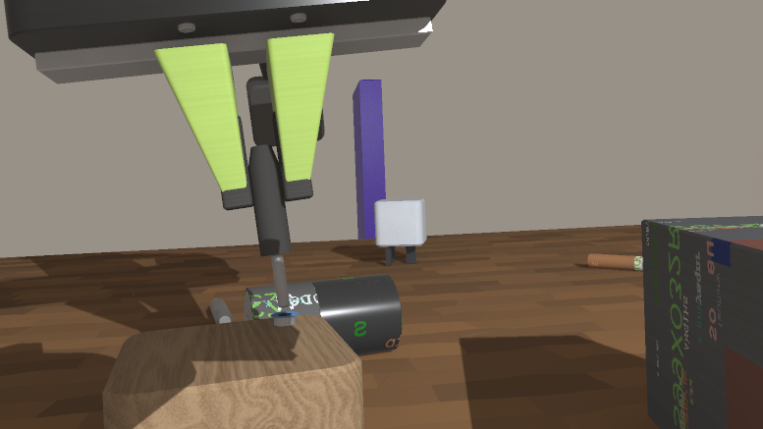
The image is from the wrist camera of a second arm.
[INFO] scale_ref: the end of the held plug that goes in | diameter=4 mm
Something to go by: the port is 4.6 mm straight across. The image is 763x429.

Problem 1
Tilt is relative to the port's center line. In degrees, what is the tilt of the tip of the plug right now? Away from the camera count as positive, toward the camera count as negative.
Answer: -5.1°

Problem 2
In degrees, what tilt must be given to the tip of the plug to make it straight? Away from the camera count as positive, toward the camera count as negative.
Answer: +5.1°

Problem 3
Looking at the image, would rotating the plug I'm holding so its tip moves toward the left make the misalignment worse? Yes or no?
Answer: No

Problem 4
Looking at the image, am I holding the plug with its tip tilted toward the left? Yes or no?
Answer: No
